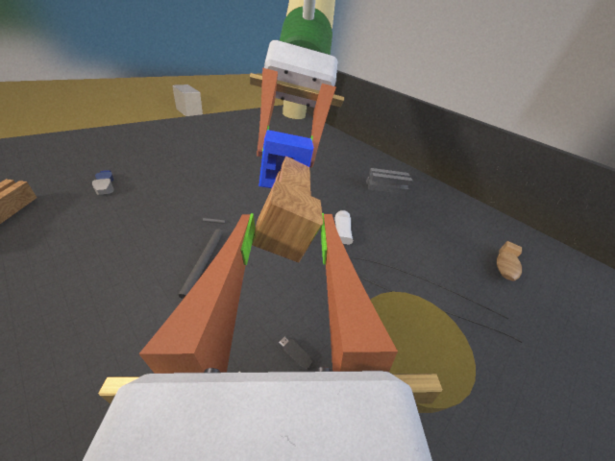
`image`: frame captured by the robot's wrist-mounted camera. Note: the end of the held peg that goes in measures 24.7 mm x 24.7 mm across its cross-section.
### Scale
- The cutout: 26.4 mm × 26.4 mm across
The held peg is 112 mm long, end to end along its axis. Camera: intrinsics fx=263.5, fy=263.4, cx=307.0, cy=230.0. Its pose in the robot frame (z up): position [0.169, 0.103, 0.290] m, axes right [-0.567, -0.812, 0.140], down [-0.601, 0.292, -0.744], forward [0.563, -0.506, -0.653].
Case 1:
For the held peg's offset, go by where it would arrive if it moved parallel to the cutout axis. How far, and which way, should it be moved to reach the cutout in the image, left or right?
13.0 mm left
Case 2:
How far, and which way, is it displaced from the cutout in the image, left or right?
13.0 mm right
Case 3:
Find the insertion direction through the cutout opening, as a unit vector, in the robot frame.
[0.83, -0.54, -0.16]
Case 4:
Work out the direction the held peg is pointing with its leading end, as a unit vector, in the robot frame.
[0.80, -0.58, -0.15]
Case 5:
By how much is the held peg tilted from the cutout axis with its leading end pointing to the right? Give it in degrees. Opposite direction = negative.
+2
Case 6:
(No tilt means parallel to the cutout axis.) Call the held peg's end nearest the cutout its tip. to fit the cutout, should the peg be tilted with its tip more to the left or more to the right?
left
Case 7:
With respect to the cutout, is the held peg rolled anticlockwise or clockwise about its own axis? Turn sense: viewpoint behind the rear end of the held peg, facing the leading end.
Clockwise
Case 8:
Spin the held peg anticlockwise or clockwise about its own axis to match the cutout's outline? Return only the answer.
Anticlockwise
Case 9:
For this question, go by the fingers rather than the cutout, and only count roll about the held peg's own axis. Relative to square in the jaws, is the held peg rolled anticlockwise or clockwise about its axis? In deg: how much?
Clockwise, 27°
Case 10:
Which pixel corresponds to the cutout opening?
[279, 168]
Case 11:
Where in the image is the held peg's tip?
[292, 172]
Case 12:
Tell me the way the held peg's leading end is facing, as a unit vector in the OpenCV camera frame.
[-0.01, -0.54, 0.84]
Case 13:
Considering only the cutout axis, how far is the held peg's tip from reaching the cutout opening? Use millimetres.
Unclear at this size: roughly 0 to 28 mm. A closer look would help.
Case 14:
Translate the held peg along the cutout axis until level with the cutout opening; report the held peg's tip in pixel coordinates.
[292, 169]
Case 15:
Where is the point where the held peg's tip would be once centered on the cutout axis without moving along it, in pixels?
[279, 171]
